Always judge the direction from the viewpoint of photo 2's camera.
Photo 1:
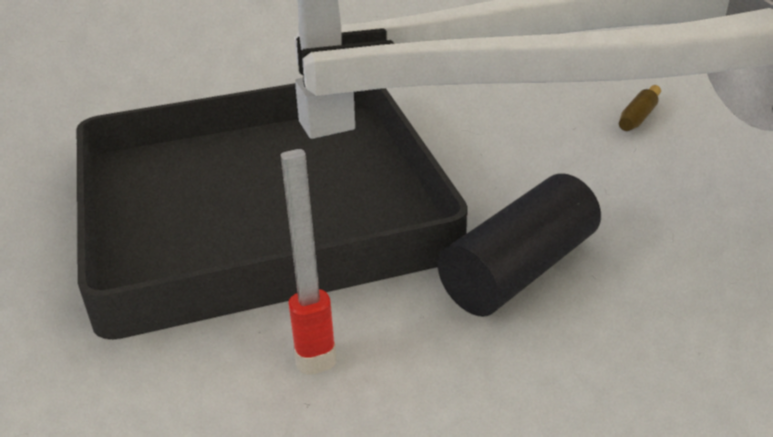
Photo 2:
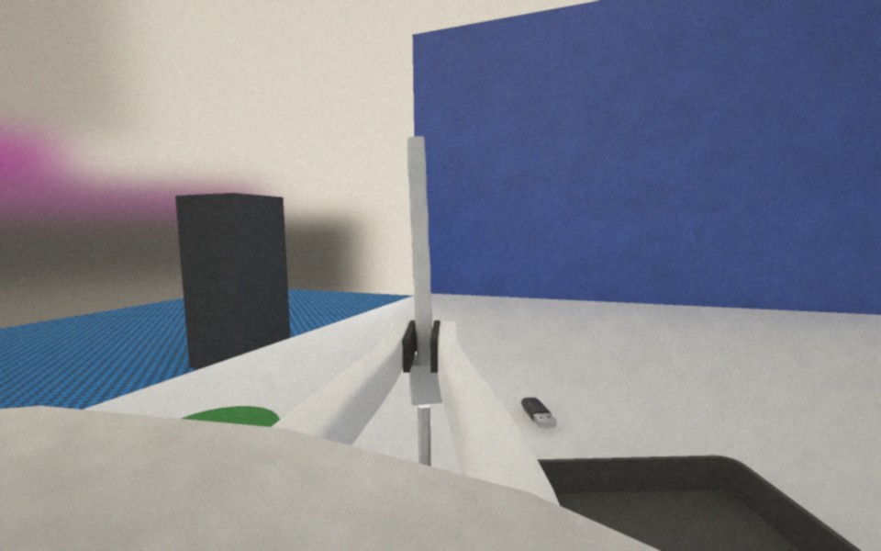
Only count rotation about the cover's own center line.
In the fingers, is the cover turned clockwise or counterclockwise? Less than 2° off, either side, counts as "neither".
Counterclockwise
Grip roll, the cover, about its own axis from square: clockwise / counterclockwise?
Counterclockwise
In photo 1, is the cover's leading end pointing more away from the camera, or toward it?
Away
